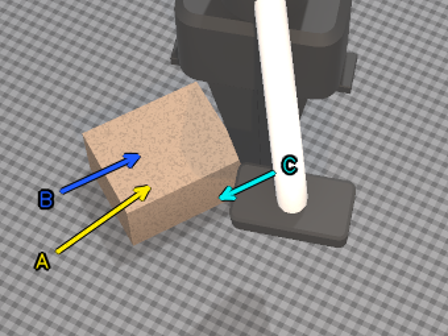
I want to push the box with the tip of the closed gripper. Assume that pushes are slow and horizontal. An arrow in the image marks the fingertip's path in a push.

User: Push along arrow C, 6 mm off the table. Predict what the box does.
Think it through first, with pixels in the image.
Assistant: The push goes from (273, 173) to (222, 197).
In the image, it goes mostly left.
The center of mass is at (165, 163). Projected to the push's height, it's at (166, 175).
The push's line passes below the center of mass.
Pushing left, below the center of mass, turns it clockwise.
Answer: It slides, and turns clockwise by about 25° (seen from above).
